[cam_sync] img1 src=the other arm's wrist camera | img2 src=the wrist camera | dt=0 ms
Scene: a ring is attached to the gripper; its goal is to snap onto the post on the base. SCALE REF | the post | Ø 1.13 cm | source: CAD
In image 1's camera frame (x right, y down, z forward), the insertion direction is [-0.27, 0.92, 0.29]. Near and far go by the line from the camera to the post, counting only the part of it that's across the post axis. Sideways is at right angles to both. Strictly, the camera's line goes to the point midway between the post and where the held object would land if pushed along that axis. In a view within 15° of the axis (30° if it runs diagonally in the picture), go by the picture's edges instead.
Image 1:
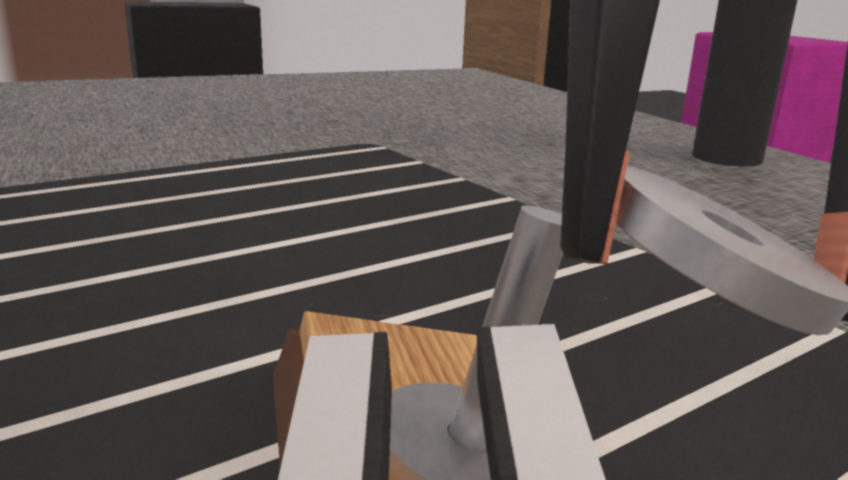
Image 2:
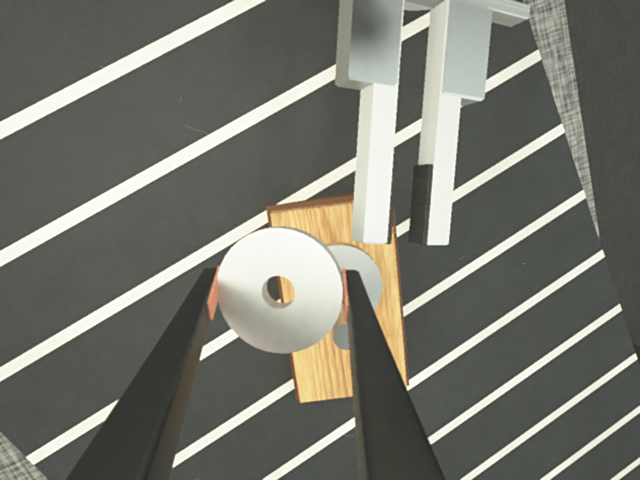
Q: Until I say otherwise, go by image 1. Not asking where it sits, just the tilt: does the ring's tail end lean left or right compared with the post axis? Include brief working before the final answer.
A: Leading end at (710, 260)
10 mm back along its center line: (741, 213)
If it were straight, that would be at (732, 209)
The difference has a component of 10.6 px right
At about 5.99 px/mm, that's 10.6 / 5.99 = 1.8 mm
Its tail end leans asin(1.8 / 10) = 10° that way, so its leading end points left
Answer: Right
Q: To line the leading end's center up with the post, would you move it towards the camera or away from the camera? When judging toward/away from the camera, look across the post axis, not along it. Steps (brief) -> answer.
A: Image 1: leading end at (710, 260), post at (547, 215)
Image 2: leading end at (282, 287), post at (347, 336)
Let g be the gap along the axis, d the offset away from image 1's camera, and s the offset to the right in image 1
s ≈ 31.7 mm
In image 1 it looks 1.5 mm out along the axis: 0.98 g + 0.21 d - 0.02 s = 1.5
In image 2 it looks -21.3 mm out along the axis: 0.46 g + 0.71 d - 0.54 s = -21.3
Solving: g = 4.0 mm, d = -8.5 mm
Answer: Away
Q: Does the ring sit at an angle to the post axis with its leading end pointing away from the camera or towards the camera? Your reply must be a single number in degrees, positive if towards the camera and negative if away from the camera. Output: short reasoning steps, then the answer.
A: If it were straight, the ring would be seen about 79° from end-on
It's seen about 79° from end-on
Its tail end leans 79 - 79 = 0°
Answer: 0
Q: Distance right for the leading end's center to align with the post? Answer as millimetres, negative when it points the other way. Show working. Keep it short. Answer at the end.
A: Leading end at (710, 260), post at (547, 215)
Gap along the axis ≈ 4.1 mm
Pushed straight on, it lands at (702, 280)
Its miss has a component of 167.2 px right
Scale that way ≈ 5.27 px/mm
Offset = 167.2 / 5.27 = 31.7 mm
Answer: -31.7
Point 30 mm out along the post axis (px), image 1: (596, 72)
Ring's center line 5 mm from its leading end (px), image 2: (279, 290)
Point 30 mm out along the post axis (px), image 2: (354, 380)
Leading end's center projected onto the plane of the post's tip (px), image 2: (283, 283)
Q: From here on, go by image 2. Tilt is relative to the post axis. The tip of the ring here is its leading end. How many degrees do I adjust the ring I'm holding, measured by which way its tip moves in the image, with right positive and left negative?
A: -9°
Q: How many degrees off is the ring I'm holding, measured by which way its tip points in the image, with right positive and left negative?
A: 9°
